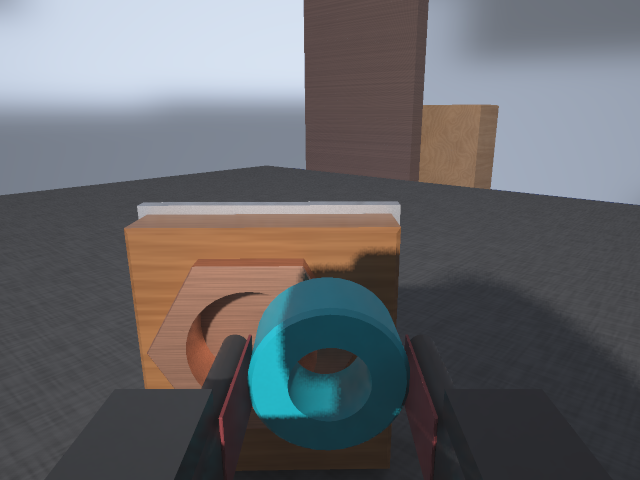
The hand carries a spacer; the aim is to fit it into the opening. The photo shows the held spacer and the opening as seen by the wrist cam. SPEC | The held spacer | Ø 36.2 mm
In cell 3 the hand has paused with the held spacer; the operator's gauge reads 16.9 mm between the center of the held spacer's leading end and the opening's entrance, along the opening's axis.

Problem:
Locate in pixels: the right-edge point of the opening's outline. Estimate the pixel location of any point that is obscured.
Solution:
(316, 361)
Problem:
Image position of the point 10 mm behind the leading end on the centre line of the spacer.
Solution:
(327, 363)
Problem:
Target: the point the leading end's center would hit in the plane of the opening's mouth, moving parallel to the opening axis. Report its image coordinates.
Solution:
(325, 315)
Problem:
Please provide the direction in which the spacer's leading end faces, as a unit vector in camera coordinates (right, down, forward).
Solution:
[-0.05, -0.29, 0.96]
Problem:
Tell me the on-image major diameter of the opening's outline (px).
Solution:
131 px
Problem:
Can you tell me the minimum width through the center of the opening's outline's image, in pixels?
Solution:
116 px
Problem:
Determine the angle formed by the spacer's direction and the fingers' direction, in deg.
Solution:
3 degrees
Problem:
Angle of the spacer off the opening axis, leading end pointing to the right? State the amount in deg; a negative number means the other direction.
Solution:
-2
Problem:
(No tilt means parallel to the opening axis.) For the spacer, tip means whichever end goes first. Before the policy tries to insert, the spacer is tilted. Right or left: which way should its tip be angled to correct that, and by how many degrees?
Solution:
Right, 2 degrees
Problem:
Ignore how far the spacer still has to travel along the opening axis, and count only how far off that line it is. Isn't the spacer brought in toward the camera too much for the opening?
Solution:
Yes
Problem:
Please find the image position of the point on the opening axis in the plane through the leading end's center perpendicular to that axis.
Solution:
(242, 384)
